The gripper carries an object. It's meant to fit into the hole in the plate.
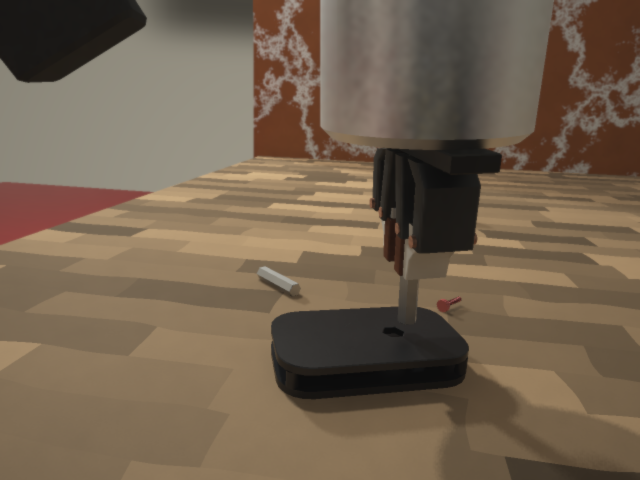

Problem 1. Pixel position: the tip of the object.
(406, 320)

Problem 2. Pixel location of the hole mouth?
(393, 331)

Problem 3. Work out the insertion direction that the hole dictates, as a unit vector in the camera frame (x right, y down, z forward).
[-0.03, 0.96, 0.27]

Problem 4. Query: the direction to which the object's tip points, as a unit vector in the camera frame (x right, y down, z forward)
[0.01, 0.94, 0.33]

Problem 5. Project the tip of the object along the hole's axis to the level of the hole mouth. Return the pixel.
(405, 333)

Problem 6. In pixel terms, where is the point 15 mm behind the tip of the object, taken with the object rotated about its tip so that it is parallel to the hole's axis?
(409, 288)

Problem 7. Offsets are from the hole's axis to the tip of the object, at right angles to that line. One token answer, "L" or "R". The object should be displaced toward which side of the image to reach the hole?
L

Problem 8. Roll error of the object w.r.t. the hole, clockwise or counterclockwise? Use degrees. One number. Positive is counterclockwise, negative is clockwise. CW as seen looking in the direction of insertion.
-2
